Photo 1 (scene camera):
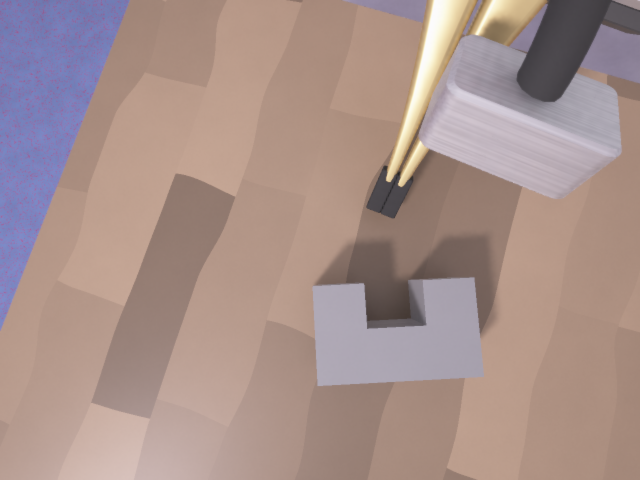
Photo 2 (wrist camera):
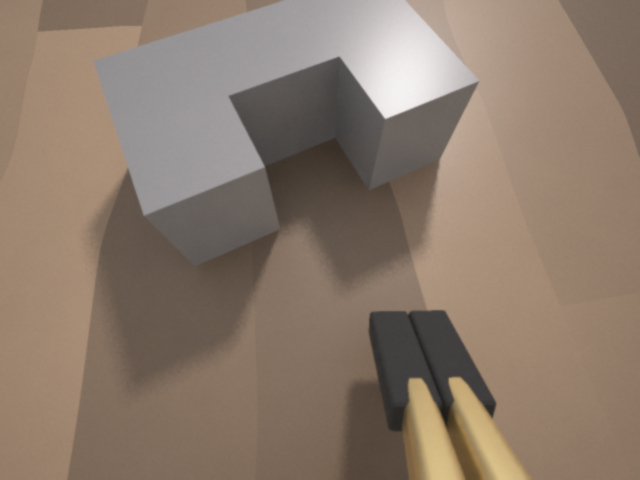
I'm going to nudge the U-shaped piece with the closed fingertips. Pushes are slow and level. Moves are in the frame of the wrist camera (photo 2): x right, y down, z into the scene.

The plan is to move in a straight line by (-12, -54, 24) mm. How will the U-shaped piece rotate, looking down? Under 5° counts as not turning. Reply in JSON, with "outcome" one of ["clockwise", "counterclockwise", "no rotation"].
{"outcome": "counterclockwise"}
